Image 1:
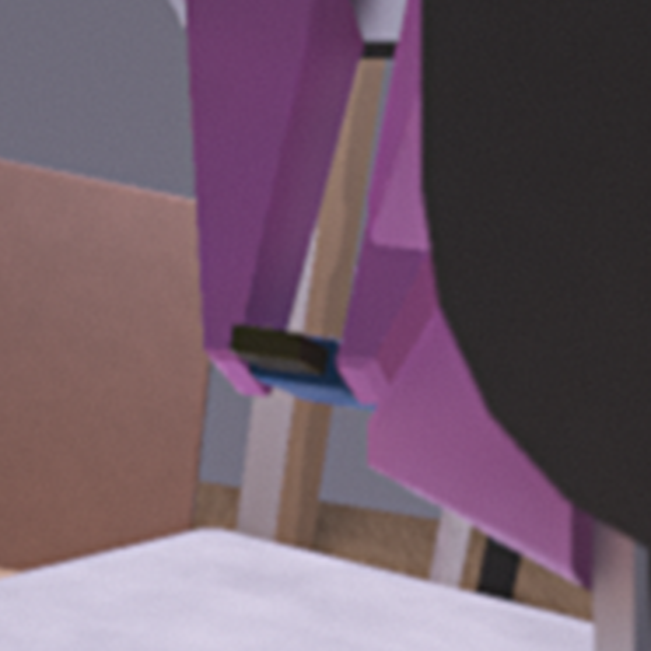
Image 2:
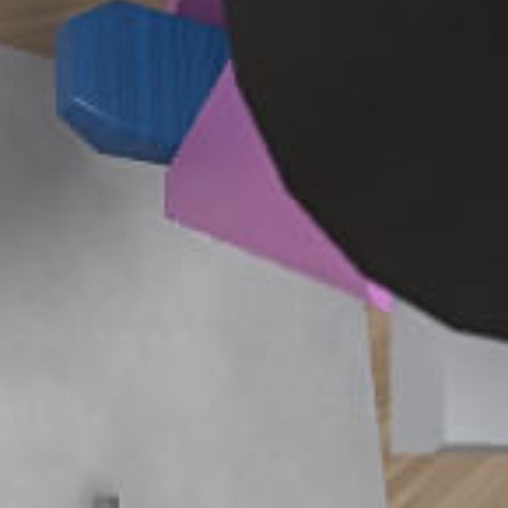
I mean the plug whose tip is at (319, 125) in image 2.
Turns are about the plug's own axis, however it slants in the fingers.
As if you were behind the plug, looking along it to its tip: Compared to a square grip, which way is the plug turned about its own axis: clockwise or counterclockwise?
Counterclockwise
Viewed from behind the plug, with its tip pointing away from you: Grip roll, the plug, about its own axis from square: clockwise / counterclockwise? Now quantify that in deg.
4° counterclockwise
